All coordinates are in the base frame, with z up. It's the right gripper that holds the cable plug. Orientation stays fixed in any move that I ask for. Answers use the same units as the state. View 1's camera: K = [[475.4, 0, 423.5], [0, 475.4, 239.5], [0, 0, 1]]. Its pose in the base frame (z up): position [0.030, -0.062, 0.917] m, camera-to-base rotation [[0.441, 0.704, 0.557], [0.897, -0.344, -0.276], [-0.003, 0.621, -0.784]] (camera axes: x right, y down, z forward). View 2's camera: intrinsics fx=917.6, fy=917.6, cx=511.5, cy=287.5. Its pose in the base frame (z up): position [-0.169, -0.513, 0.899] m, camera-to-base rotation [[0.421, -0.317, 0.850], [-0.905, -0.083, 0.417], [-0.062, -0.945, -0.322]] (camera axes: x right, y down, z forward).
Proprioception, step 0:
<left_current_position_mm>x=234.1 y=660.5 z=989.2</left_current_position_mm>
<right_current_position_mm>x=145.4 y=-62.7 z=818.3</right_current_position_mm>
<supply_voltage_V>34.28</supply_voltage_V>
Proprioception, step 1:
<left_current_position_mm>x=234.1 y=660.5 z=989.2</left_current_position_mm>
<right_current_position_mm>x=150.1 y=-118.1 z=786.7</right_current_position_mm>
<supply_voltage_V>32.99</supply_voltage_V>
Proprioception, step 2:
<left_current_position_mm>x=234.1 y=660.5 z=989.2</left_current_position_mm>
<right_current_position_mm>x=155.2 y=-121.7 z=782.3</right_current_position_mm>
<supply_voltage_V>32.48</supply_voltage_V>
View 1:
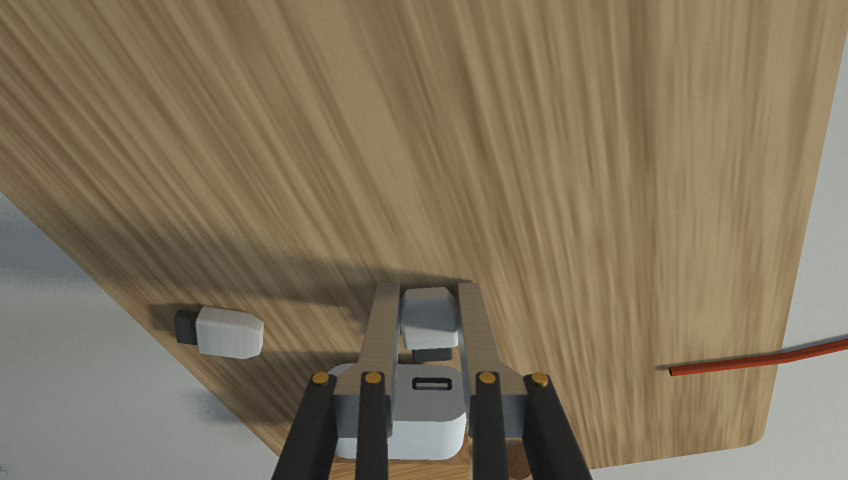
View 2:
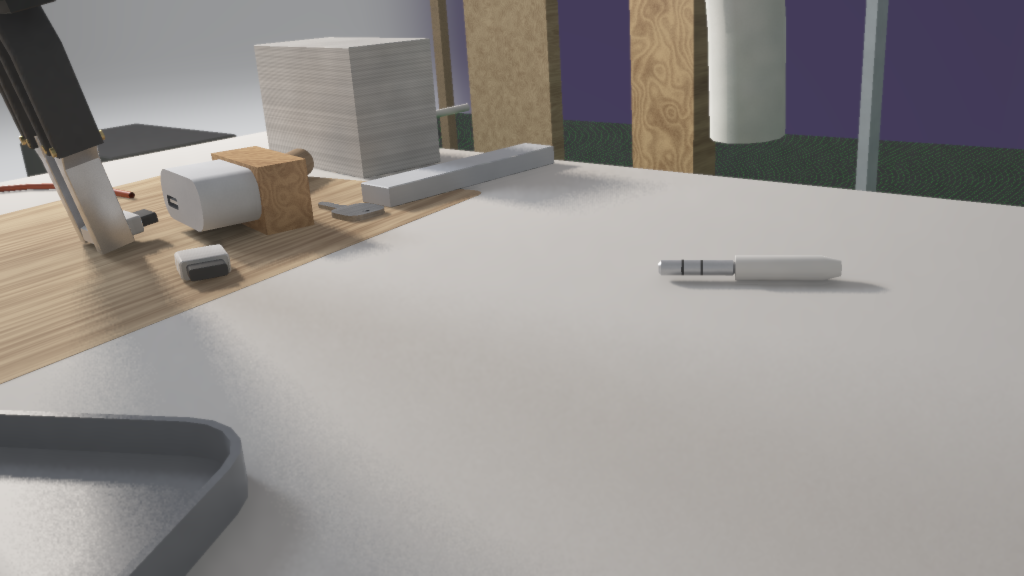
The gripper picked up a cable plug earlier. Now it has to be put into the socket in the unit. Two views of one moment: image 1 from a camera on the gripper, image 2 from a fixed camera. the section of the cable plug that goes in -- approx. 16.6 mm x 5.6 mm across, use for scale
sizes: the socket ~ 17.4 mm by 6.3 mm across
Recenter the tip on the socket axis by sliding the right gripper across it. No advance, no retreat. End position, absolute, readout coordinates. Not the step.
x=155.3 y=-121.6 z=786.9
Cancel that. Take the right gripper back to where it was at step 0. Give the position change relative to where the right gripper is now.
x=-9.8 y=59.0 z=36.0
